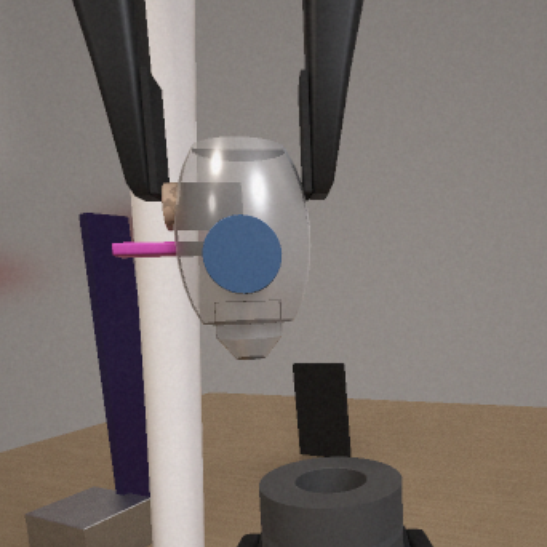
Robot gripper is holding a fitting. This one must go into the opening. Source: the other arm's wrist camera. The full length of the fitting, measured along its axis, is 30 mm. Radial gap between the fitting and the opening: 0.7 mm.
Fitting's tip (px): [251, 357]
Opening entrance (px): [330, 479]
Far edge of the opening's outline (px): [328, 467]
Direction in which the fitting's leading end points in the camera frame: [0.03, 0.99, 0.13]
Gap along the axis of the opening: 19.4 mm
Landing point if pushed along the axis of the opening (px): [258, 483]
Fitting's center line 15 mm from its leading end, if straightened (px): [245, 255]

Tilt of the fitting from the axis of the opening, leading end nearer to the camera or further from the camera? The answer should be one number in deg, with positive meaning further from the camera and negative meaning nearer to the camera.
0

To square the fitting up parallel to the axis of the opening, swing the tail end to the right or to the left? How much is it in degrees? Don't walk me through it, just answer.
0°
